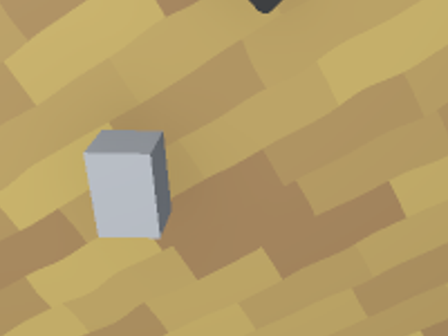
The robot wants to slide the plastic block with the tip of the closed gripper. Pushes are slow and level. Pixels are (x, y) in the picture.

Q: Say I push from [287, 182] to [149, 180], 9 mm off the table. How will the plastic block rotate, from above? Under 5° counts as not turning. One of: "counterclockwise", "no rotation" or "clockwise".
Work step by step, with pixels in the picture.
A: In the picture, it goes mostly left.
The center of mass is at [131, 183]. Projected to the push's height, it's at [133, 179].
The push's line passes through the center of mass.
Pushing left, through the center of mass, slides it with almost no turn.
Answer: no rotation
